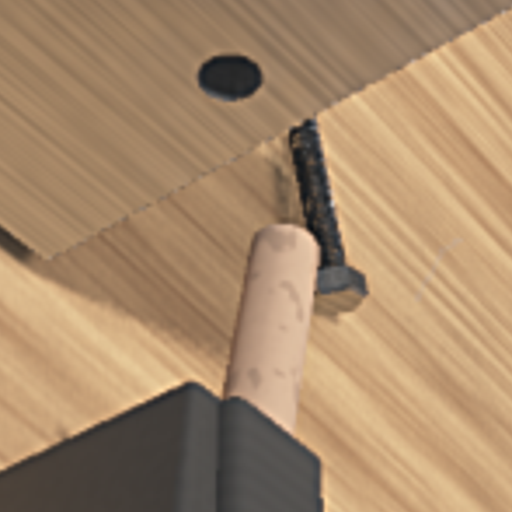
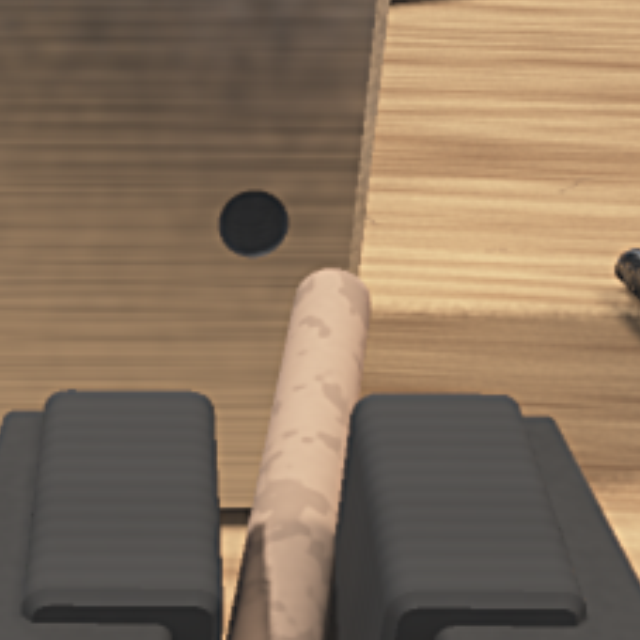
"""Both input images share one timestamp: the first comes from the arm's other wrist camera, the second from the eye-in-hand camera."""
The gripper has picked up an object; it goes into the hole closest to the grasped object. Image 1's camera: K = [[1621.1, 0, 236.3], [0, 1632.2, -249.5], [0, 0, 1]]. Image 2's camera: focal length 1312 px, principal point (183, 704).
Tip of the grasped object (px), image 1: (284, 250)
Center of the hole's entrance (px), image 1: (229, 77)
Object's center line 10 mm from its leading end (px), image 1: (266, 357)
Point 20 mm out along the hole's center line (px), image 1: (227, 286)
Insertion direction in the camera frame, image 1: [0.00, -0.56, 0.83]
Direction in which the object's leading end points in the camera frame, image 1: [0.15, -0.46, 0.87]
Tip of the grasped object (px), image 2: (332, 303)
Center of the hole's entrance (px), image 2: (253, 224)
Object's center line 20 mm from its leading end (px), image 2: (300, 494)
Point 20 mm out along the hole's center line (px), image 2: (268, 367)
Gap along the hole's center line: 15 mm
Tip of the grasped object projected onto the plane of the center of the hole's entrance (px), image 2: (314, 202)
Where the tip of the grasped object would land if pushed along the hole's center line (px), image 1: (280, 99)
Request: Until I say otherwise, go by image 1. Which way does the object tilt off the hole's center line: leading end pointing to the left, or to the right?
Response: Right
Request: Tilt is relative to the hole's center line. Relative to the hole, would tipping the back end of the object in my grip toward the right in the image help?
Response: Yes
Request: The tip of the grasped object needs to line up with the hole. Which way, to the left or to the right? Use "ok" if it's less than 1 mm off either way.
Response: Left
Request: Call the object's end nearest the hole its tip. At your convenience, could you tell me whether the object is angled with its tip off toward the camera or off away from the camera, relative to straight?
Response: Away
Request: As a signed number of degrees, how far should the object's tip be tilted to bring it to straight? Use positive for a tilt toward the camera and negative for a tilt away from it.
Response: +6°
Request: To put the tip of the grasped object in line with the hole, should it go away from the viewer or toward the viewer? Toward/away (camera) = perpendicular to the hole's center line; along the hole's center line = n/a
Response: Toward
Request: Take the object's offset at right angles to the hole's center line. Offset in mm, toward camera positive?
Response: -3 mm
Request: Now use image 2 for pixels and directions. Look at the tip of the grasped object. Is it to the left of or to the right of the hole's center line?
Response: Right
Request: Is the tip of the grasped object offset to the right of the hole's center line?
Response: Yes
